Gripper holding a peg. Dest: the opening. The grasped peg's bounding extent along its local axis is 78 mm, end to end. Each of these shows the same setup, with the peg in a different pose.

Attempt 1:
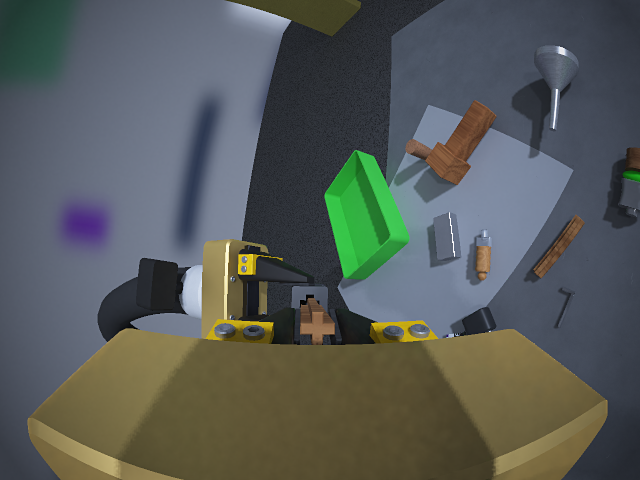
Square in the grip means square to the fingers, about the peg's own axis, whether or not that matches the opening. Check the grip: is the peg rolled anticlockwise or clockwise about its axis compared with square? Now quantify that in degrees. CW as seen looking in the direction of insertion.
0°
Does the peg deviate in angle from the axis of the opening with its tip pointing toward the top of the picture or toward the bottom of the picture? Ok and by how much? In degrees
0°
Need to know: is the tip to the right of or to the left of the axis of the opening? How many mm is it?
0.0 mm
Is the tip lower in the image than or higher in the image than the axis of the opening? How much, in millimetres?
0.0 mm

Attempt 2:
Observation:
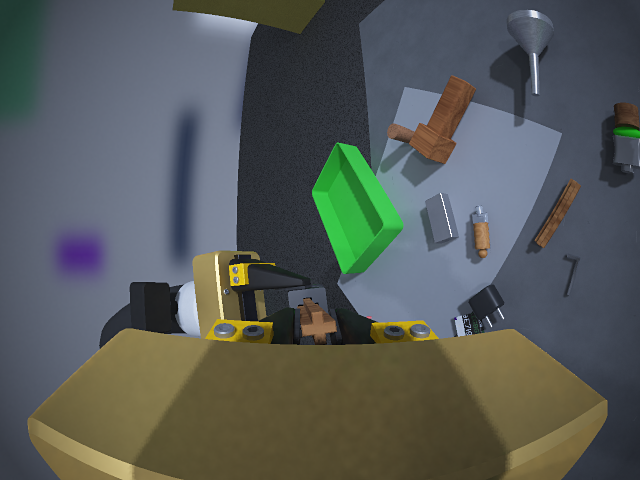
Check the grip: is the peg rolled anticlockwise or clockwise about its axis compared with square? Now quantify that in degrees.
Anticlockwise, 8°
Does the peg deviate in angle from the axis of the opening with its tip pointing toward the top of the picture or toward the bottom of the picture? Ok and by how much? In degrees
0°
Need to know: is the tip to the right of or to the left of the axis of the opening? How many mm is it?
Left, 1.2 mm
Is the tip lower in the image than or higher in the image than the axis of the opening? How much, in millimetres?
Higher, 1.4 mm
